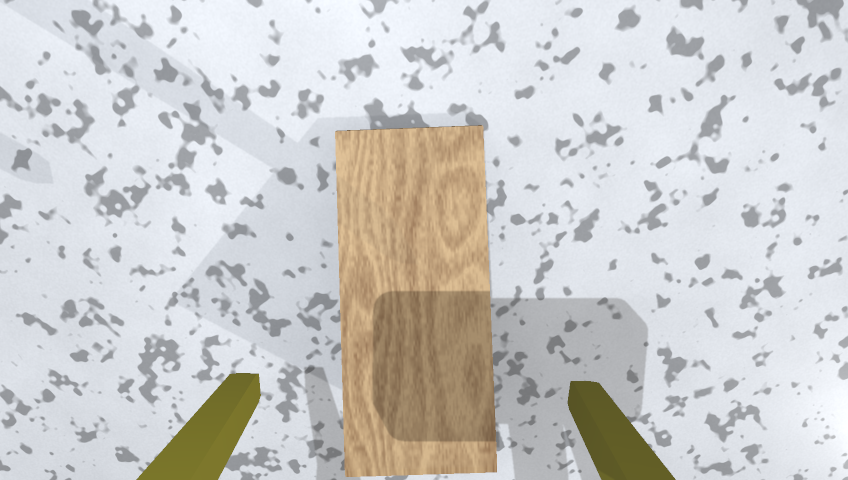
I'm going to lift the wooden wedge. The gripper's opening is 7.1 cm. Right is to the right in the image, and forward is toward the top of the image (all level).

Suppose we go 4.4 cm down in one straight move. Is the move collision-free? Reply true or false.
false
